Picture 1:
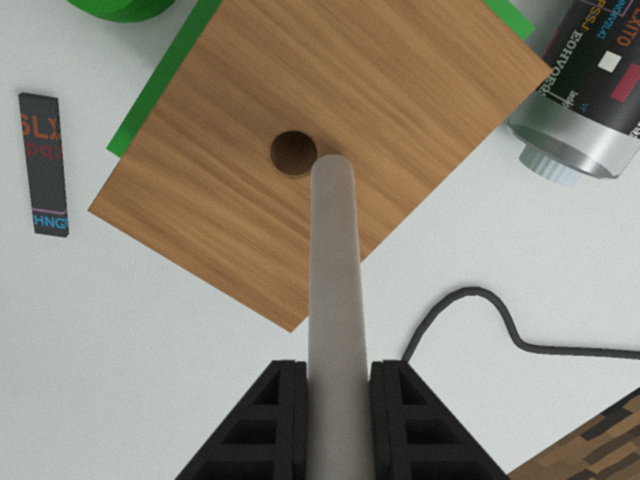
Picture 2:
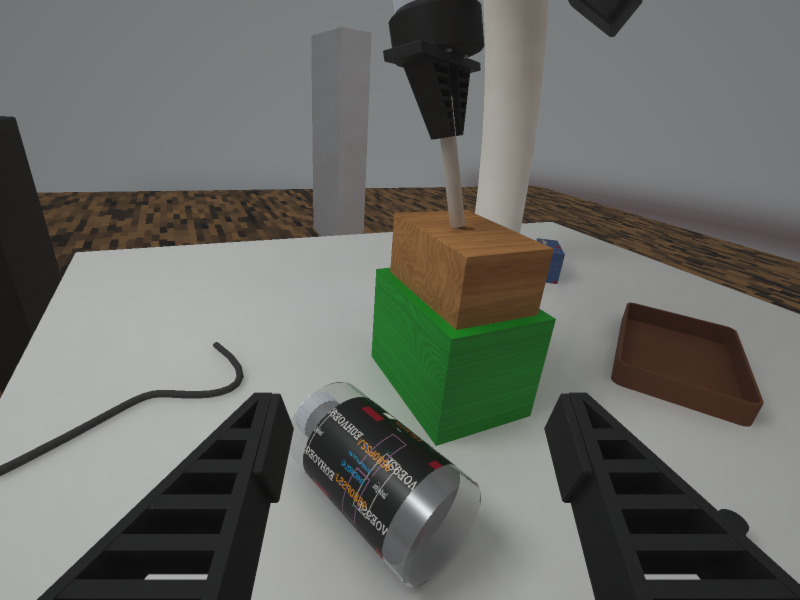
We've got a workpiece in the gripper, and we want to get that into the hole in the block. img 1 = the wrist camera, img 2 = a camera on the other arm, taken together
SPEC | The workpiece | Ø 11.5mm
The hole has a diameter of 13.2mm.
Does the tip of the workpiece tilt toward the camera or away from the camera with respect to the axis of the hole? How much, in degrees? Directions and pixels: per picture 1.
14° toward
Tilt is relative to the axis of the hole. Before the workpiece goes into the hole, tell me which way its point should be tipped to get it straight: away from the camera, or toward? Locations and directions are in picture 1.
Away
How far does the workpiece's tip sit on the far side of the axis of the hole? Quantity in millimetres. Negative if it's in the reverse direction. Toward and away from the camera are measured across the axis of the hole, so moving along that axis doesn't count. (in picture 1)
3
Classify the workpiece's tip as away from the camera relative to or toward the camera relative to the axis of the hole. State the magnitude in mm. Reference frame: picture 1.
3 mm away
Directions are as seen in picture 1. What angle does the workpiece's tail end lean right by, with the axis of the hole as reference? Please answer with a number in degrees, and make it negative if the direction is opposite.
1
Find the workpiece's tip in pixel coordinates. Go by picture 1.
[332, 169]
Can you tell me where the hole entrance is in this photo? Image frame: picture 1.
[293, 154]
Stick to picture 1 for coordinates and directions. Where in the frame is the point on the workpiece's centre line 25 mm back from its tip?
[334, 234]
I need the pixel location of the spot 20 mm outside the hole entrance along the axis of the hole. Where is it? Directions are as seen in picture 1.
[289, 185]
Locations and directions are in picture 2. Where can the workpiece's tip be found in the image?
[457, 226]
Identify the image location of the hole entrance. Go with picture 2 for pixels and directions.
[465, 227]
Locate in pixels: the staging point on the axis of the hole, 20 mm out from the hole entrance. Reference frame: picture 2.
[469, 202]
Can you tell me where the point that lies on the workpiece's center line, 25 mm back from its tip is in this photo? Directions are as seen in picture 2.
[454, 192]
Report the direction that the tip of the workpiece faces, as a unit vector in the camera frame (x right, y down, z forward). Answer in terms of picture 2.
[0.15, 0.93, 0.33]
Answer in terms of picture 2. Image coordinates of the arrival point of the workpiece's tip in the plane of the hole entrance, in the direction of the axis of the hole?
[457, 230]
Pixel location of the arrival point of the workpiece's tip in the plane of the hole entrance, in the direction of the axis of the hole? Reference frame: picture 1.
[332, 165]
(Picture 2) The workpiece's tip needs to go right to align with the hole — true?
yes
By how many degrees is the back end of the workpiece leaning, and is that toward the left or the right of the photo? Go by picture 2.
14°, toward the left.
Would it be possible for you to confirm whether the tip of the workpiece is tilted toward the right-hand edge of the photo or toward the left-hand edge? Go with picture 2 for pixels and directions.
It is tilted toward the right-hand edge.
